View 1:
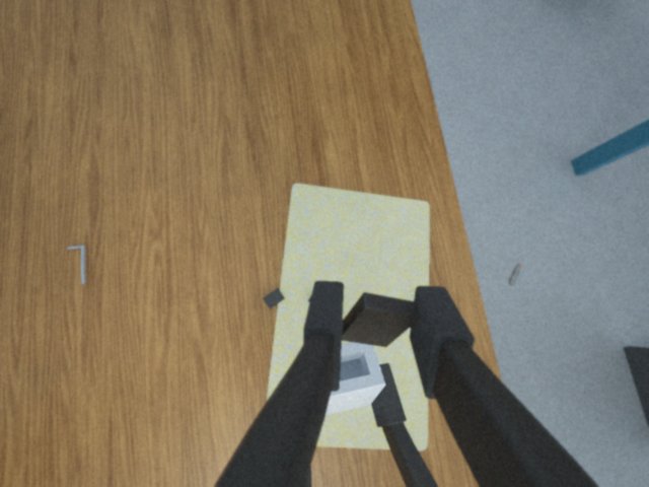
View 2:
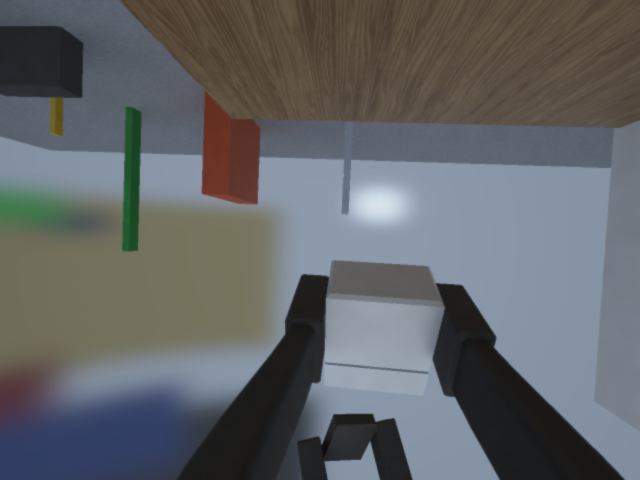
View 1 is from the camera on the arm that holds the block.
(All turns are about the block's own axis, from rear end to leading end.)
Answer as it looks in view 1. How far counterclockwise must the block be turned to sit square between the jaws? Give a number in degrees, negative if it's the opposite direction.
-2.3
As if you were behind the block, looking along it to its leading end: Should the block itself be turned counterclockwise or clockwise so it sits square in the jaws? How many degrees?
clockwise, 2.3°
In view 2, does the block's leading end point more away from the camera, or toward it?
toward
